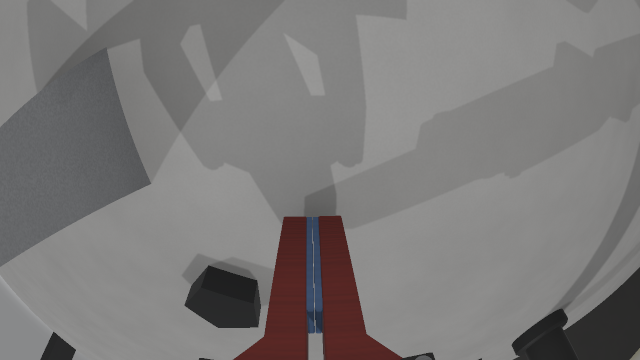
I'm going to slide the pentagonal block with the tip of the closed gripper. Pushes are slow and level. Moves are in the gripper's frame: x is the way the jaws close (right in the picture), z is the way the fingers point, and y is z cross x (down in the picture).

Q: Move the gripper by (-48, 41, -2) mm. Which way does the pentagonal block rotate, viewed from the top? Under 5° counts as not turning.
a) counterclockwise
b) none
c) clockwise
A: a
